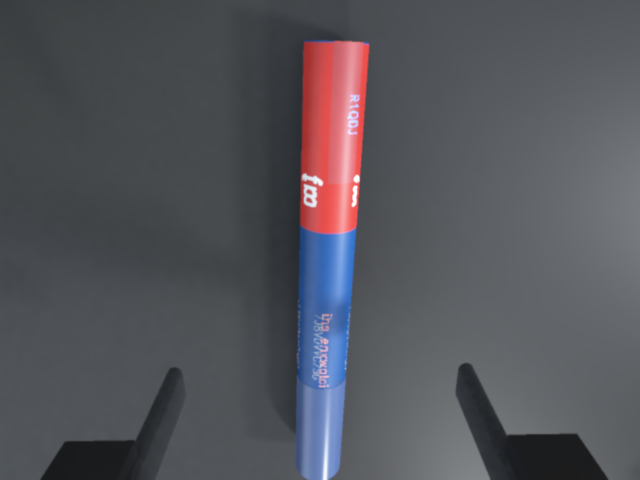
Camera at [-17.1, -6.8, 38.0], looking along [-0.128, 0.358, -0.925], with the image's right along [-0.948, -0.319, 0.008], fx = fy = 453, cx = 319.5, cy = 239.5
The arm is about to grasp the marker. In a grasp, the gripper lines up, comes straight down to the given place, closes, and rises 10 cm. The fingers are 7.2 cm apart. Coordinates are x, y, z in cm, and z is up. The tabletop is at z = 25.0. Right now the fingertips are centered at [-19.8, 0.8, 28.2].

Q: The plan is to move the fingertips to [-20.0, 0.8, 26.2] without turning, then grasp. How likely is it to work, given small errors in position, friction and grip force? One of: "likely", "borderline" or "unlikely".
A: borderline
